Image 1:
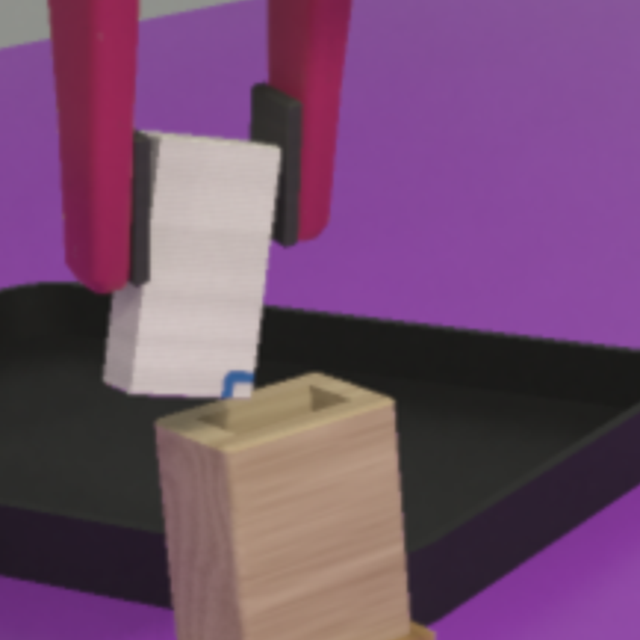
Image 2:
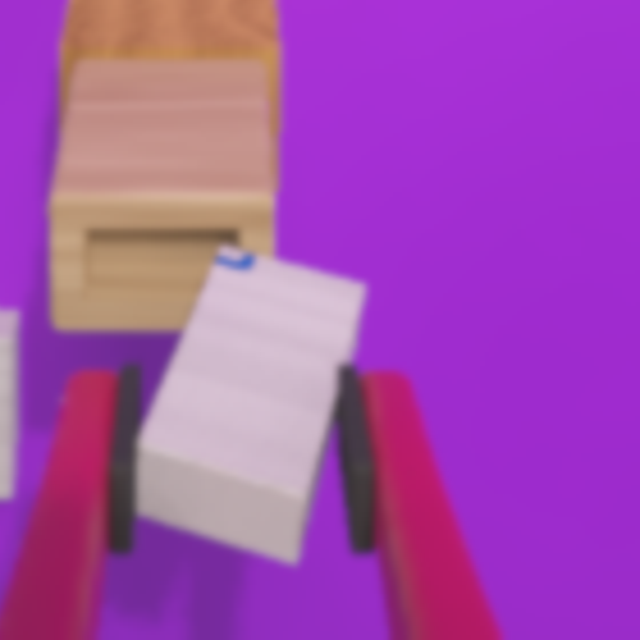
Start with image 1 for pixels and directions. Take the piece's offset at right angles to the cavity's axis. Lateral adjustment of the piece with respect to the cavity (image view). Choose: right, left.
Right
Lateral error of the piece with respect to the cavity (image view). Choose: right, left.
Left
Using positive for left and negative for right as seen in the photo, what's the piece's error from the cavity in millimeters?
+11 mm
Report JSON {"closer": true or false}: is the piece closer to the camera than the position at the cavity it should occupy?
{"closer": true}
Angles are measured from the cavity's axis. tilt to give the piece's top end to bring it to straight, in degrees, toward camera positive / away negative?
+9°
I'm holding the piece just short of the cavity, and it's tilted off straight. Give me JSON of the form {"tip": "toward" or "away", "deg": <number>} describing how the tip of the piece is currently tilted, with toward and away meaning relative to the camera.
{"tip": "toward", "deg": 9}
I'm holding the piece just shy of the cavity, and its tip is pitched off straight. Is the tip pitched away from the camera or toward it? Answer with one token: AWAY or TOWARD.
TOWARD
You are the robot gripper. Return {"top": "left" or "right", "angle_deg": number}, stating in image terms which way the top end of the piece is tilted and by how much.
{"top": "right", "angle_deg": 12}
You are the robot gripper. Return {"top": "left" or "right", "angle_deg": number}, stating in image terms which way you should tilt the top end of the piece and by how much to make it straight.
{"top": "left", "angle_deg": 12}
